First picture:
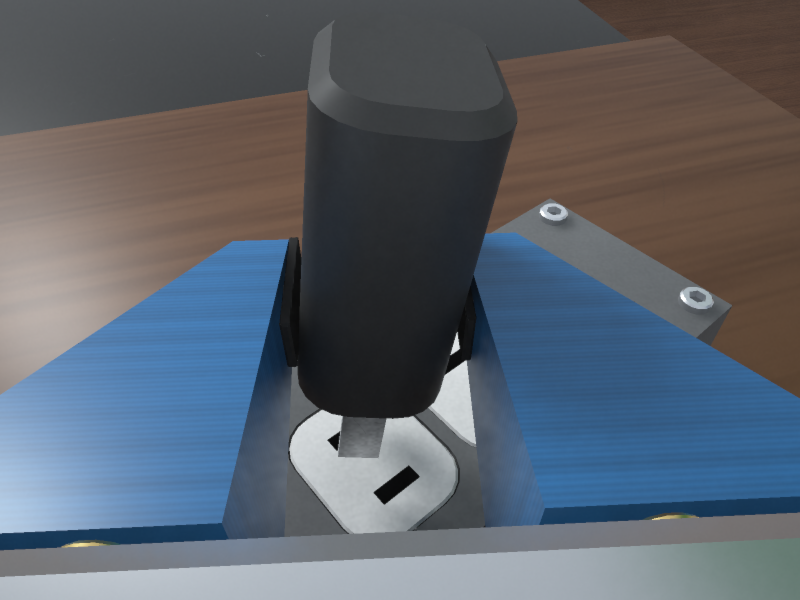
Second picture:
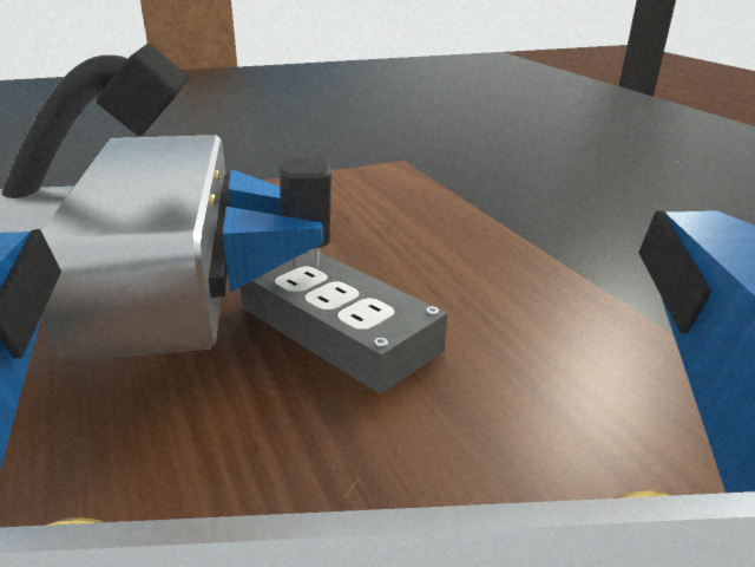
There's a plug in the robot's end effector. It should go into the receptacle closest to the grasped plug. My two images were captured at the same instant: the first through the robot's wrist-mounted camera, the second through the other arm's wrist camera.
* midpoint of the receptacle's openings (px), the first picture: [372, 458]
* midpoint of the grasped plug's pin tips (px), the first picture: [357, 421]
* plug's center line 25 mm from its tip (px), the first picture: [374, 313]
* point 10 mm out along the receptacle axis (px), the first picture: [370, 424]
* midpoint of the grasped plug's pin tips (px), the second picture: [305, 266]
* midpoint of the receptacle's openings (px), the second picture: [300, 278]
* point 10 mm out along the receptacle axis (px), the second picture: [300, 262]
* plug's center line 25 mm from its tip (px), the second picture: [305, 227]
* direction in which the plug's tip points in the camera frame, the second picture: [-0.07, 0.79, 0.60]
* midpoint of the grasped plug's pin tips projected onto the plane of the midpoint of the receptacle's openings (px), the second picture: [306, 276]
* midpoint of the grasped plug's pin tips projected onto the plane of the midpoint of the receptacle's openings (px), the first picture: [359, 442]

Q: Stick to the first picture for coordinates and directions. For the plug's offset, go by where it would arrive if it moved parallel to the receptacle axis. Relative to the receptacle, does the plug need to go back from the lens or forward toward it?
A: Forward toward the lens, 3.2 mm.

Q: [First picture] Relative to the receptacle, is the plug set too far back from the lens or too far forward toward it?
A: Too far back from the lens, 3.2 mm.

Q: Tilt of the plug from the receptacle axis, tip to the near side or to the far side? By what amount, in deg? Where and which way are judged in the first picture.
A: 1° to the near side

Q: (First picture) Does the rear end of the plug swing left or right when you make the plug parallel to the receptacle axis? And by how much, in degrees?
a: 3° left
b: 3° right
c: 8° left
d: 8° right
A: c

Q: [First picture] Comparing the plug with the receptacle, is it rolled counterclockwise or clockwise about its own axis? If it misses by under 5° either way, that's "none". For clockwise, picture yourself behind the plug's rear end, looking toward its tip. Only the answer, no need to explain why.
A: clockwise

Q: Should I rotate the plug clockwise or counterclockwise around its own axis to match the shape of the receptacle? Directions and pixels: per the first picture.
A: counterclockwise

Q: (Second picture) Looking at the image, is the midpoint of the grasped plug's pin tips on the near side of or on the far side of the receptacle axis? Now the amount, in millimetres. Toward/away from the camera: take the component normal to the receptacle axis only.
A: 2.2 mm to the far side

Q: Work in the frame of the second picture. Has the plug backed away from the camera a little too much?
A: Yes
